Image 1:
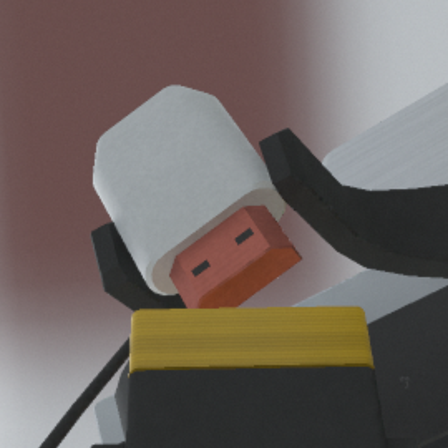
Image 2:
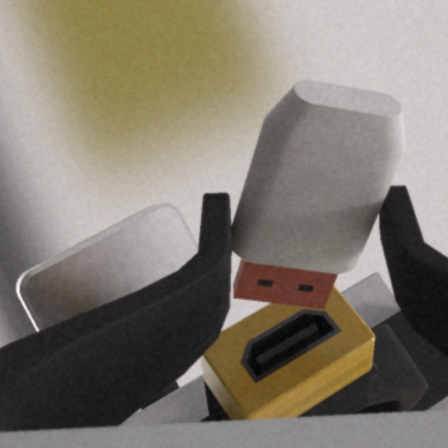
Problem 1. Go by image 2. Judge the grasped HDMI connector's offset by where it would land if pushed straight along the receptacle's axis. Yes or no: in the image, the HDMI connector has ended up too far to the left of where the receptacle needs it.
Yes
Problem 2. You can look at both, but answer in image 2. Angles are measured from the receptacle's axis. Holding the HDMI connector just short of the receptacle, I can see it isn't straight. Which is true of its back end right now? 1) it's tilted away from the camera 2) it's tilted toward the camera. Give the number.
1
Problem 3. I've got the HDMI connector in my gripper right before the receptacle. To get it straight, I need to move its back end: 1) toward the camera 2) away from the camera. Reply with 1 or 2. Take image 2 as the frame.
1
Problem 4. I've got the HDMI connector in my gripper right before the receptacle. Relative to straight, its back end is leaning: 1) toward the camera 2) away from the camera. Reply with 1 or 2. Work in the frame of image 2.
2
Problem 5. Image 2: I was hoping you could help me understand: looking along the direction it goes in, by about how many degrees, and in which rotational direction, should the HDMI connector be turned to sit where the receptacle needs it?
31.1° counterclockwise
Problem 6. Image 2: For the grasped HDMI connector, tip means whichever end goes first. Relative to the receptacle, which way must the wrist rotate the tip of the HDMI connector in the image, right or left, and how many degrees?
Right, 15.2 degrees
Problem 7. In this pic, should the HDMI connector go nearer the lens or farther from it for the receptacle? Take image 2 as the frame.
Nearer
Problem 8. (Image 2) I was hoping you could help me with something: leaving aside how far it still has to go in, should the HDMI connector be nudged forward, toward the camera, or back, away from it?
forward
